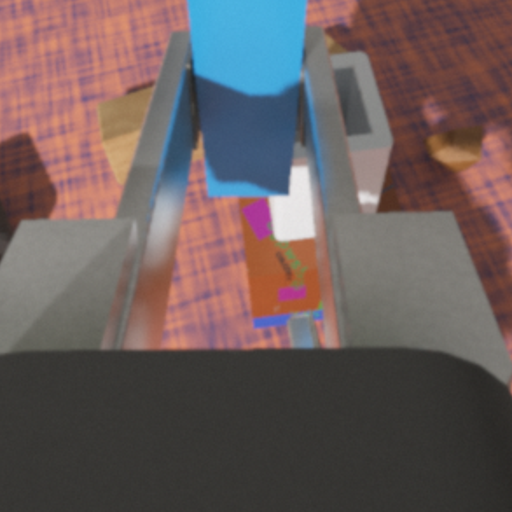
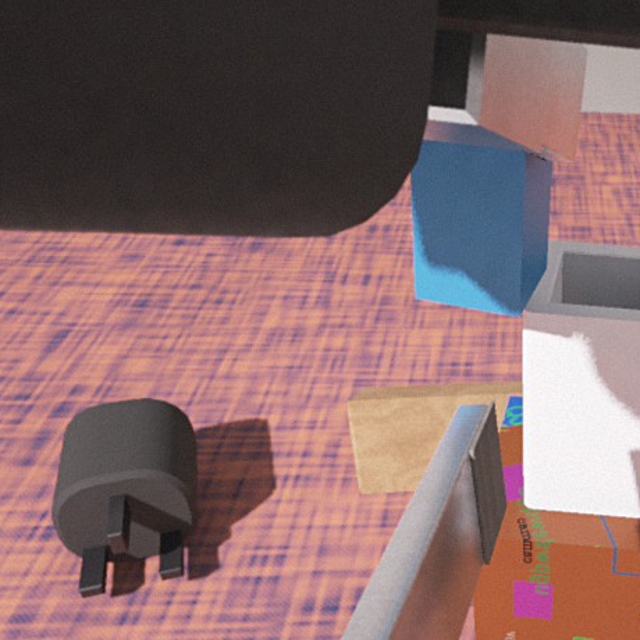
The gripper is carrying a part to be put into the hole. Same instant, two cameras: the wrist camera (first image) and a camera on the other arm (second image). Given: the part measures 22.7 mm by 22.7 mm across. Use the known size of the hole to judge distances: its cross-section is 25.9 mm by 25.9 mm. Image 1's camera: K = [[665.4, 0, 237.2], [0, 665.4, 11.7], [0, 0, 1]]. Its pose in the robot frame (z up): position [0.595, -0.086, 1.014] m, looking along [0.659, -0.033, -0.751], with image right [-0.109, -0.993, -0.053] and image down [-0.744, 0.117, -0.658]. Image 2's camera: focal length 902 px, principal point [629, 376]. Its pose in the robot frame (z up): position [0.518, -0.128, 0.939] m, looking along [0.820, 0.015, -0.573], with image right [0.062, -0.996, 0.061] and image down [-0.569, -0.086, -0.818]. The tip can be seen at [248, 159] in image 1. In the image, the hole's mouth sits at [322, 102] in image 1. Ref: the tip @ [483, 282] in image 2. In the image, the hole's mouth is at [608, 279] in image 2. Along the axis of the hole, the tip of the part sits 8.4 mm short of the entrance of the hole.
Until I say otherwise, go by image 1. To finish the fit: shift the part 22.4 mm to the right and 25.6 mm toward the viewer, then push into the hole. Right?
Not yet. That move goes the wrong way. Tilt the part's tail end 2.0 degrees to the left, pivoting on its tip. Turn it 6.7 degrees anticlockwise, as seen from its tail end. Move the part 22.4 mm to the right and 25.6 mm away from the viewer. Then push it straight in.
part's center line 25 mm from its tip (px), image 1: [248, 111]
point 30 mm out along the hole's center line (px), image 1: [327, 45]
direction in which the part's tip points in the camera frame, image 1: [0.02, 0.67, 0.74]
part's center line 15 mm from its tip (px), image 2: [484, 220]
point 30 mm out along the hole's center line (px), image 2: [615, 162]
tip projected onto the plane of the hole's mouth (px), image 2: [485, 315]
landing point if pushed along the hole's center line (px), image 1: [249, 173]
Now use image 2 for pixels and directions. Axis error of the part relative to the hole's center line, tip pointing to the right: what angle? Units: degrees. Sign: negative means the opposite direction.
-2.2
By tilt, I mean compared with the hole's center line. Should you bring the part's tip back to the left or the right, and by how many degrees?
The right, 2.2°
